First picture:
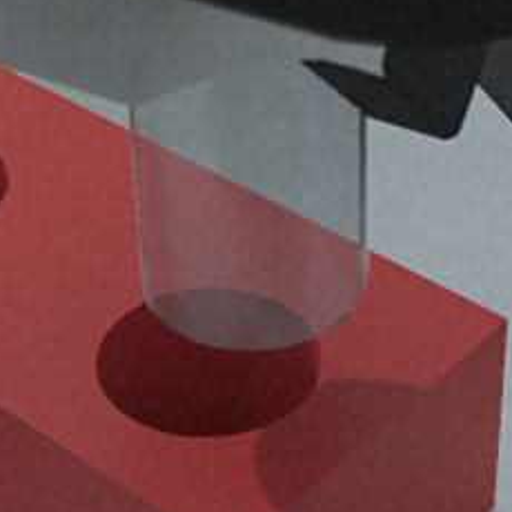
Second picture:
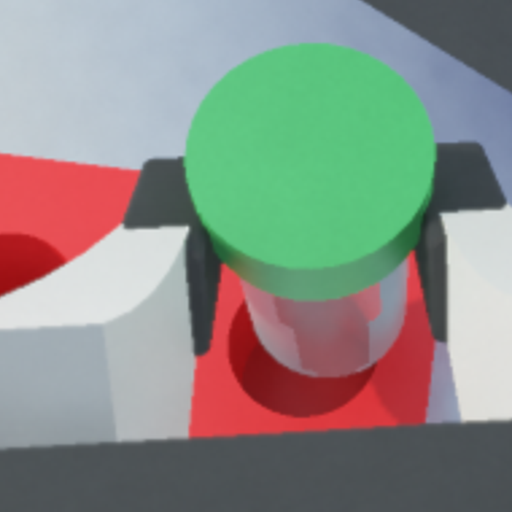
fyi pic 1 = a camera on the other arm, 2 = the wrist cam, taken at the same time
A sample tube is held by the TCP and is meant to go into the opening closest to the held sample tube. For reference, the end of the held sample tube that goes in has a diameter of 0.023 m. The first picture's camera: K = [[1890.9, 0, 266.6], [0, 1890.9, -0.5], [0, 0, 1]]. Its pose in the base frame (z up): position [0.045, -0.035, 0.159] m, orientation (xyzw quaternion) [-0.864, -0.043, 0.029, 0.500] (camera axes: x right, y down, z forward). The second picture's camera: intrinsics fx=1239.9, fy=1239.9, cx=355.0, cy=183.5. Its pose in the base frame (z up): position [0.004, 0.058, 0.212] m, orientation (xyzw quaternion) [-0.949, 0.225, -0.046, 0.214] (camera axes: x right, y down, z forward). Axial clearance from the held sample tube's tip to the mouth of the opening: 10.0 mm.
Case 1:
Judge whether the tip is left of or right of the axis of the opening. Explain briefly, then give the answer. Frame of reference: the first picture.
Tip at (255, 282), opening at (208, 358)
Gap along the axis ≈ 10.0 mm
Pushed straight in, it lands at (256, 358)
Its miss has a component of 47.1 px right
Scale that way ≈ 9.55 px/mm
Offset = 47.1 / 9.55 = 4.9 mm
Final answer: Right

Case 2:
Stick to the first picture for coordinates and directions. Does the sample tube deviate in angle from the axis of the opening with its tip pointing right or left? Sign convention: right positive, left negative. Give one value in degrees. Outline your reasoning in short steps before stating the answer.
Tip at (255, 282)
20 mm back along its center line: (248, 120)
If it were straight, that would be at (252, 119)
The difference has a component of 4.2 px left
At about 10.33 px/mm, that's 4.2 / 10.33 = 0.4 mm
Its tail end leans asin(0.4 / 20) = 1° that way, so its tip points right
Final answer: 1
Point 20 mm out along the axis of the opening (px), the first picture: (204, 203)
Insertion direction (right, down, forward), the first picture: [0.01, 0.87, 0.50]
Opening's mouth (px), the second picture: (303, 342)
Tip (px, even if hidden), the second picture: (328, 303)
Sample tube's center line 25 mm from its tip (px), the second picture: (321, 242)
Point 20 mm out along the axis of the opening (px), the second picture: (297, 297)
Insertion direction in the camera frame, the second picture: [0.01, 0.43, 0.90]
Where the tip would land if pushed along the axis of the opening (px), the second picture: (330, 325)
